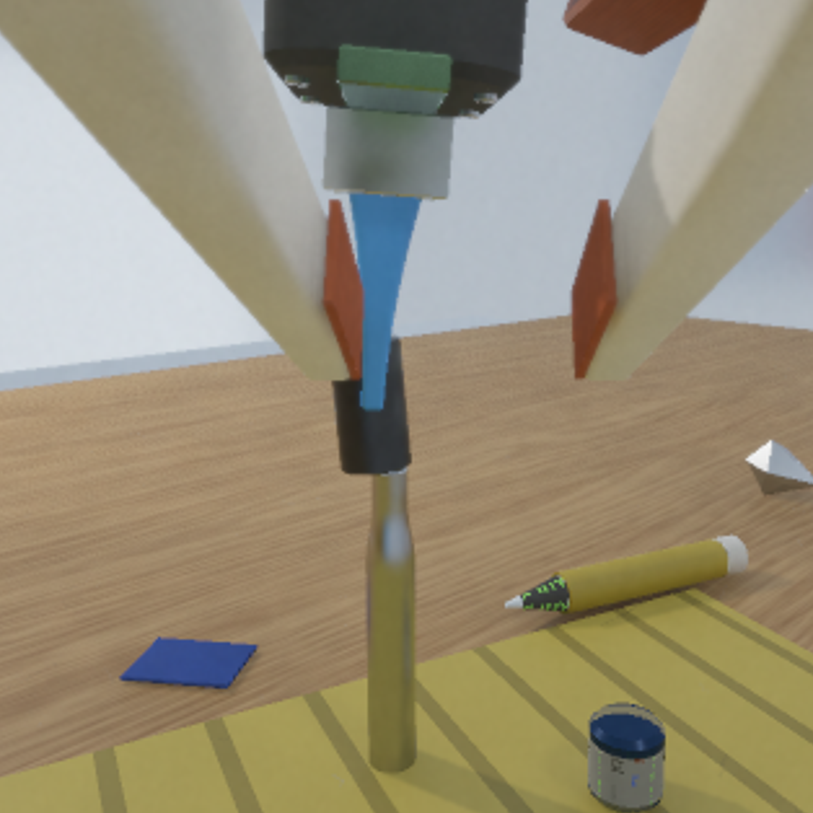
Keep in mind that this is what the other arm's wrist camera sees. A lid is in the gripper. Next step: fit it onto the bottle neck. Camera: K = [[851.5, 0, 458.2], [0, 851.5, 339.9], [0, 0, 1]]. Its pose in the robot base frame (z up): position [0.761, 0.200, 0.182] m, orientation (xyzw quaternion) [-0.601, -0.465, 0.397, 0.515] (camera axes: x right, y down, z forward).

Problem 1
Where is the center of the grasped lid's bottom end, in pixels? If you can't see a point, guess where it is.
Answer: (376, 465)
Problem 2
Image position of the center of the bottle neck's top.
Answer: (389, 468)
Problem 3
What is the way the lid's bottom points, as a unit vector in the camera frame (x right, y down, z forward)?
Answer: [0.08, 0.99, 0.12]
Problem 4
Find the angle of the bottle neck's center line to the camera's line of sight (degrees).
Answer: 73 deg
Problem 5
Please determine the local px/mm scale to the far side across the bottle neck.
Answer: 1.0
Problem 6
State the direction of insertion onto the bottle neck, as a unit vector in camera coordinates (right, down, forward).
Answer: [0.00, 0.99, 0.15]
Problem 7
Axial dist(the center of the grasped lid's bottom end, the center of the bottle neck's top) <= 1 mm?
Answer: no
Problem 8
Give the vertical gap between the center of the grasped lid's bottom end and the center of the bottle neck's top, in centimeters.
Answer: 1.83 cm
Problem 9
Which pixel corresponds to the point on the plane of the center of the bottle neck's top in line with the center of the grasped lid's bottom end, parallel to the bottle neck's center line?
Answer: (377, 536)
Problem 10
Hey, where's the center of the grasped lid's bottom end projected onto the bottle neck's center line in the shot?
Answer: (388, 411)
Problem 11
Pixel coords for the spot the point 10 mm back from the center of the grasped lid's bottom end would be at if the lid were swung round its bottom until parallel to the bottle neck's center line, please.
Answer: (375, 426)
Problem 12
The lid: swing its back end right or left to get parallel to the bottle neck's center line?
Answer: right
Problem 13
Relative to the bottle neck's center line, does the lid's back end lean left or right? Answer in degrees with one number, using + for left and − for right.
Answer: +5
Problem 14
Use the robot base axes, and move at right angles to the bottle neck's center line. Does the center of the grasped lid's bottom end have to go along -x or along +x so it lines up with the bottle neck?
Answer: -x
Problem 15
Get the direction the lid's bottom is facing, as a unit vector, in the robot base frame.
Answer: [0.06, 0.07, -1.00]
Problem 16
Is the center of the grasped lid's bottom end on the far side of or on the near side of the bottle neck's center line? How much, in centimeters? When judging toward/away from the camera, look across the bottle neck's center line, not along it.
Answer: Unclear from this view: somewhere between 6.10 cm to the near side and 5.00 cm to the near side. I'd look again from closer, or from another side.
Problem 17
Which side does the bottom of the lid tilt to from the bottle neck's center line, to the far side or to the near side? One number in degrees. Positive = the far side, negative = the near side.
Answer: -3
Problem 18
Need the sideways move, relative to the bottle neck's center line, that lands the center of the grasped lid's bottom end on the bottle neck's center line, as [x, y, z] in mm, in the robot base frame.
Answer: [-54.8, 12.7, 0.0]
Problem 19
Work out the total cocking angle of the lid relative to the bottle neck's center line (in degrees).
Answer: 5 deg
